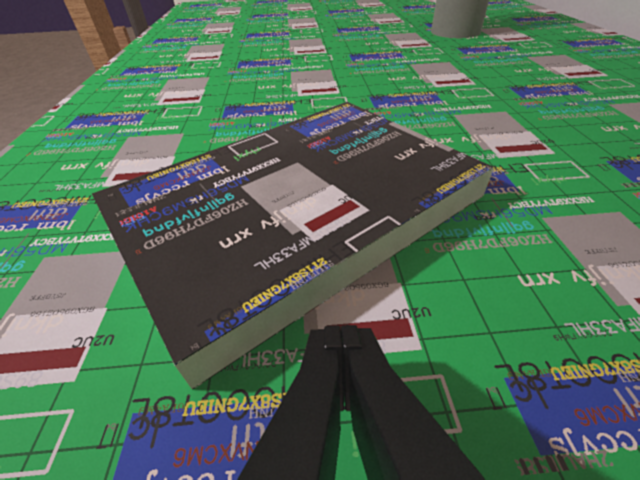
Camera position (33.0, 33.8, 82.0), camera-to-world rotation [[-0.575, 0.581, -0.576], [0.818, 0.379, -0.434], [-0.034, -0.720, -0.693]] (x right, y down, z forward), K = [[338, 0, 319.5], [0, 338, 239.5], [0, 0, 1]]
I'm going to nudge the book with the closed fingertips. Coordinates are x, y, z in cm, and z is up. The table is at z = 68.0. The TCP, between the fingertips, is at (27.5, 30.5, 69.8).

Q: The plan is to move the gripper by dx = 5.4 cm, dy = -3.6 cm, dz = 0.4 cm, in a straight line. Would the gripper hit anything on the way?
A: No.

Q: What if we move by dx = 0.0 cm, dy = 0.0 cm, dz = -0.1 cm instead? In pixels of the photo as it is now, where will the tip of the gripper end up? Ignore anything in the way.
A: (341, 355)

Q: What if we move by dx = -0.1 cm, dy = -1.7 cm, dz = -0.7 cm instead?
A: (307, 340)

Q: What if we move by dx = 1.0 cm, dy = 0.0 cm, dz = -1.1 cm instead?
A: (327, 387)
